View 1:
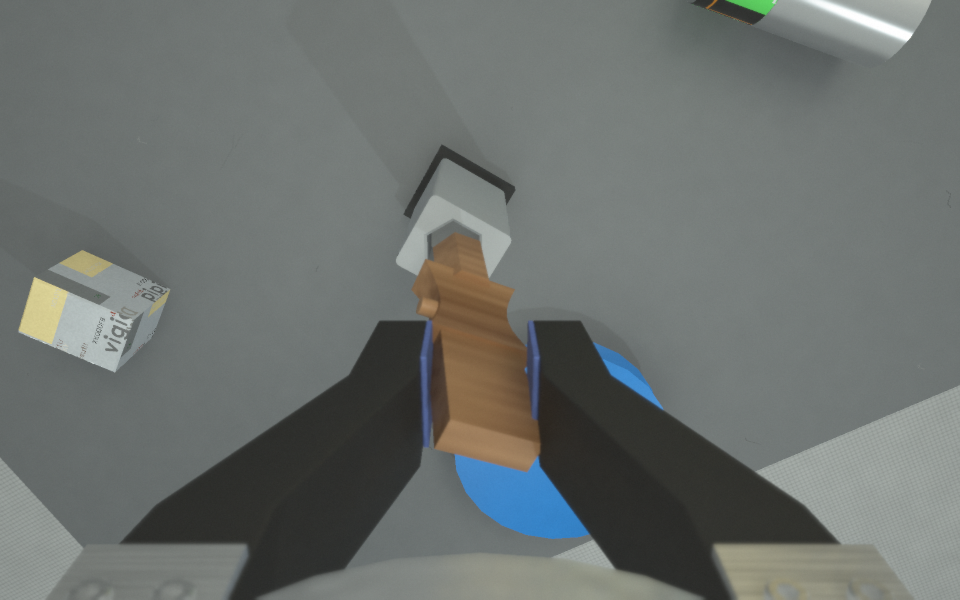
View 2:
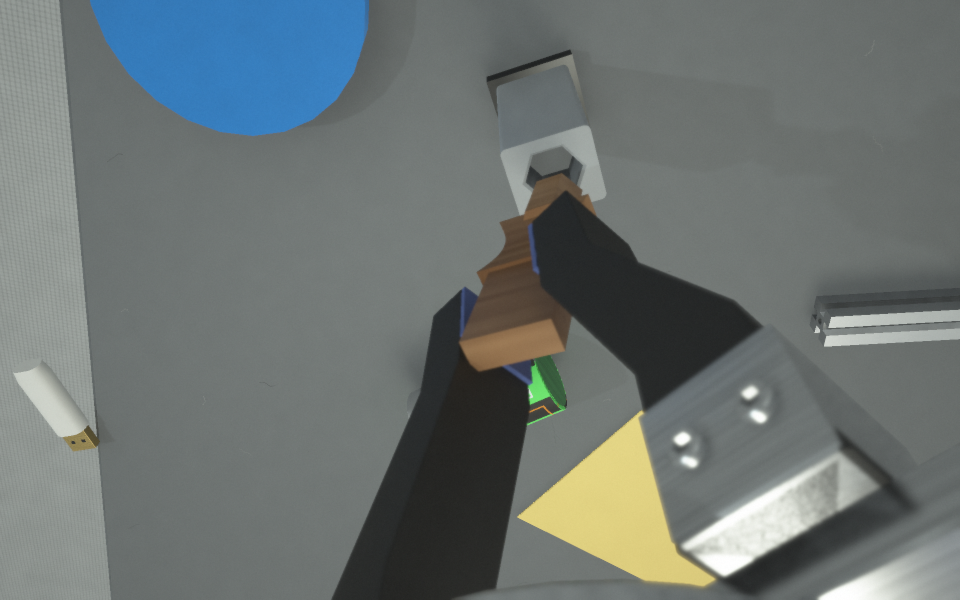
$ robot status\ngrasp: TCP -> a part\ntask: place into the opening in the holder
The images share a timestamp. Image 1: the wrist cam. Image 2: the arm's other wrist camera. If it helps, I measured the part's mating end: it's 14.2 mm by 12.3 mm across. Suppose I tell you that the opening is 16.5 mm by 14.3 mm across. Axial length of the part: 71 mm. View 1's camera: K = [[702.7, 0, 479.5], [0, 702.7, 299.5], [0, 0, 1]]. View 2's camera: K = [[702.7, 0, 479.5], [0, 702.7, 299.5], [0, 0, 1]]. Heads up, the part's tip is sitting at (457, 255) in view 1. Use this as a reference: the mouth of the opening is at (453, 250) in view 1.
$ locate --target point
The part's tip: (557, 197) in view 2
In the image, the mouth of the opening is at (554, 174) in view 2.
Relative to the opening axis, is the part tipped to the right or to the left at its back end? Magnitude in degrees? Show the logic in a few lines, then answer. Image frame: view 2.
Tip at (557, 197)
50 mm back along its center line: (529, 289)
If it were straight, that would be at (579, 302)
The difference has a component of 46.8 px to the left
At about 4.83 px/mm, that's 46.8 / 4.83 = 9.7 mm
Its back end leans asin(9.7 / 50) = 11° that way, so its tip points to the right
=> Left, 11°

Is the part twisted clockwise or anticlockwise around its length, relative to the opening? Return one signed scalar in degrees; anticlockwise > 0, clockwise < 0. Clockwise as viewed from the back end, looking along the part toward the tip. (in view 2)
6

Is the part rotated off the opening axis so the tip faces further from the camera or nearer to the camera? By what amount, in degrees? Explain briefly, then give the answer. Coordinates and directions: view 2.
Tip at (557, 197)
50 mm back along its center line: (529, 289)
If it were straight, that would be at (579, 302)
The difference has a component of 19.5 px nearer to the camera
At about 3.99 px/mm, that's 19.5 / 3.99 = 4.9 mm
Its back end leans asin(4.9 / 50) = 6° that way, so its tip points further from the camera
=> Further, 6°

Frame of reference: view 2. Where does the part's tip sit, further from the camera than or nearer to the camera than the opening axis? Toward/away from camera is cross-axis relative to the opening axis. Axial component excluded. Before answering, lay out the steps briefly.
View 2: tip at (557, 197), opening at (554, 174)
View 1: tip at (457, 255), opening at (453, 250)
Let g be the gap along the axis, d the offset away from view 2's camera, and s the offset to the right in view 2
s ≈ -0.3 mm
In view 2 it looks 5.9 mm out along the axis: 0.42 g + 0.91 d = 5.9
In view 1 it looks 1.0 mm out along the axis: 0.3 g - 0.85 d - 0.43 s = 1.0
Solving: g = 9.2 mm, d = 2.2 mm
=> Further

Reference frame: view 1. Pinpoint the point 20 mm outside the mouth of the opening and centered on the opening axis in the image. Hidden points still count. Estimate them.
(450, 274)

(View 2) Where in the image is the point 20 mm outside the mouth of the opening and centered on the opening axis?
(561, 207)

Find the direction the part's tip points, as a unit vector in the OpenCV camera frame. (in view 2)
[0.21, -0.51, 0.84]

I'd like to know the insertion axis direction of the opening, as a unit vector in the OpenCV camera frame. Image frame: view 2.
[0.00, -0.56, 0.83]

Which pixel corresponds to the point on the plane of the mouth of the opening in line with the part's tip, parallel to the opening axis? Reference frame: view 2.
(554, 182)

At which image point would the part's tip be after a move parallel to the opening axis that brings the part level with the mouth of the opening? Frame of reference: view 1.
(458, 244)

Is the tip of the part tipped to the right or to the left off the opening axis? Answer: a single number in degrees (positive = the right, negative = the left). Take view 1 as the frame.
-7

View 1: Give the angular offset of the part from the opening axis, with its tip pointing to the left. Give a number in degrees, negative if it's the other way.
7

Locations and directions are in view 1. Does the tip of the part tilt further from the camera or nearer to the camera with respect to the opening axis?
Nearer

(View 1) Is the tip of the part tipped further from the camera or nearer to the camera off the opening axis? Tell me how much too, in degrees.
Nearer, 10°
